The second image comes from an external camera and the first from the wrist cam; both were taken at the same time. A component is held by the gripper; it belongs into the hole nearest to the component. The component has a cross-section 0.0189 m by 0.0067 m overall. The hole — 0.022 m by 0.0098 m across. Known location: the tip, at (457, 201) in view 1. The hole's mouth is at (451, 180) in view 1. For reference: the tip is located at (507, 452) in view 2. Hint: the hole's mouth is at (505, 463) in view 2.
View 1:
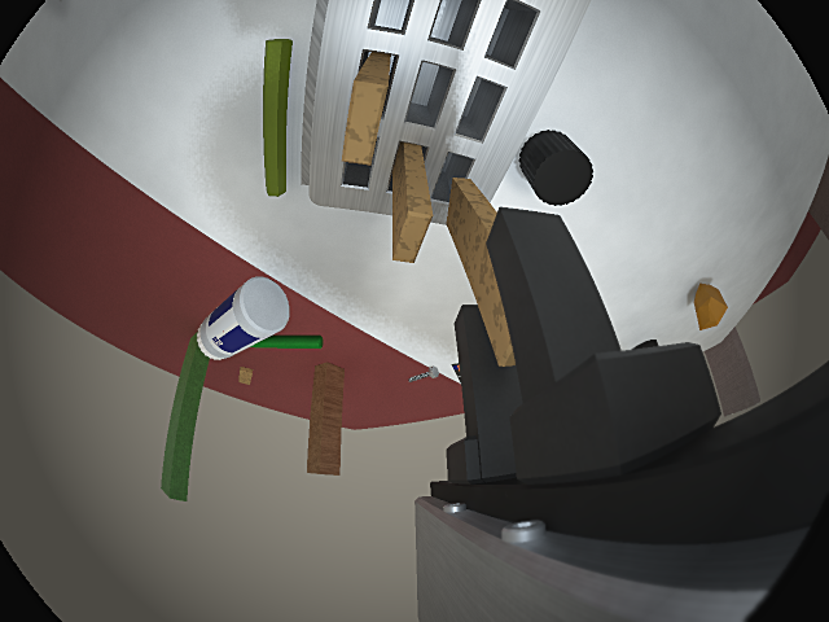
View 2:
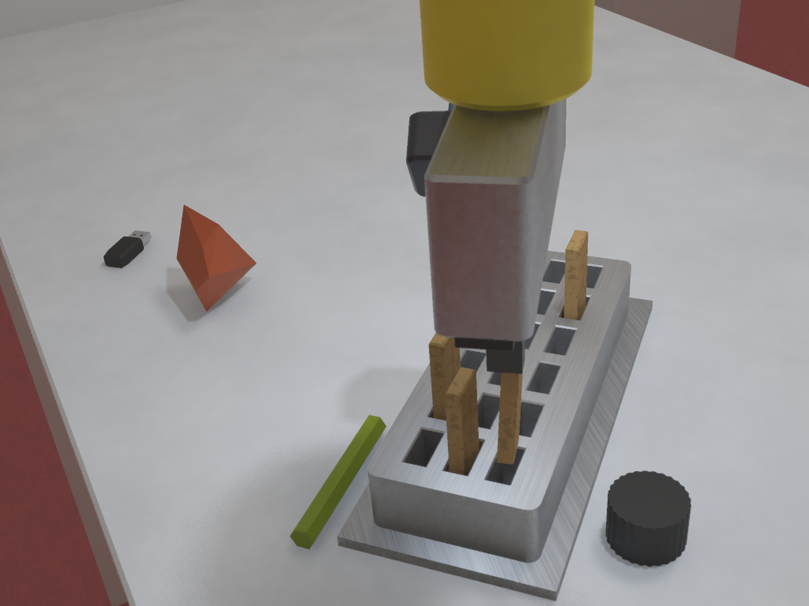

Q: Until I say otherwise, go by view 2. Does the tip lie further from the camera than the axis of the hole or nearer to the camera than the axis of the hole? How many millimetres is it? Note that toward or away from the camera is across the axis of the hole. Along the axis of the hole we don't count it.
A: 4 mm nearer
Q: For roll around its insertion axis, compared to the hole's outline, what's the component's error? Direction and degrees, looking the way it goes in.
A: Counterclockwise 9.7°
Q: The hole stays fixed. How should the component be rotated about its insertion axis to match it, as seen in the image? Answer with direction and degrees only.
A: clockwise 9.7 degrees
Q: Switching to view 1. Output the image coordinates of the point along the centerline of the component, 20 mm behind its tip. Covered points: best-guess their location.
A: (472, 226)
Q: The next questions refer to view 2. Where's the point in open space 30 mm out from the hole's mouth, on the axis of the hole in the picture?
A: (504, 406)
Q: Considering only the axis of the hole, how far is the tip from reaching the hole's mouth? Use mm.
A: 9 mm
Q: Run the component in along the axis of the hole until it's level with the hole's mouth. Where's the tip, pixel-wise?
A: (508, 469)
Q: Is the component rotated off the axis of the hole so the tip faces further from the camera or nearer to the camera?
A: nearer
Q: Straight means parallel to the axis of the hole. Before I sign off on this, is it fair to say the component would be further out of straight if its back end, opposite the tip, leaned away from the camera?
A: Yes
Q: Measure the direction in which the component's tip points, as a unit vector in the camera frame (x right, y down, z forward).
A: [-0.01, 0.93, 0.36]
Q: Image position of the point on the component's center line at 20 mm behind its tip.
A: (510, 408)
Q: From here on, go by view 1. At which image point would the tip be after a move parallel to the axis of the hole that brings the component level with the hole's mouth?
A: (453, 187)
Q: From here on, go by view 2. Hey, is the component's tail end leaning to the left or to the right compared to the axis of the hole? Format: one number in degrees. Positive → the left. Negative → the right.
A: -3.6
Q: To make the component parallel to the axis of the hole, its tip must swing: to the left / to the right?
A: right
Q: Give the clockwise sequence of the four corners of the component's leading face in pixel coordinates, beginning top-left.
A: (504, 441), (516, 443), (511, 464), (498, 462)
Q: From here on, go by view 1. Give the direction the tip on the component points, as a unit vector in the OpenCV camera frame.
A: [-0.07, -0.68, 0.73]
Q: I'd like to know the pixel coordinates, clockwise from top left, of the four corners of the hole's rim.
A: (449, 153), (473, 159), (454, 204), (431, 199)
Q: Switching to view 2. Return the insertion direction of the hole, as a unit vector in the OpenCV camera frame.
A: [0.07, 0.83, 0.55]
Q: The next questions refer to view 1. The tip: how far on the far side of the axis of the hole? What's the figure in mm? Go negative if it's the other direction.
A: 4
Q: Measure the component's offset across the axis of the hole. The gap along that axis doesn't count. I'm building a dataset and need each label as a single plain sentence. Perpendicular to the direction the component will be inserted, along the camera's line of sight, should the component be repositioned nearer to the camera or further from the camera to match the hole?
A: It should be repositioned nearer to the camera.
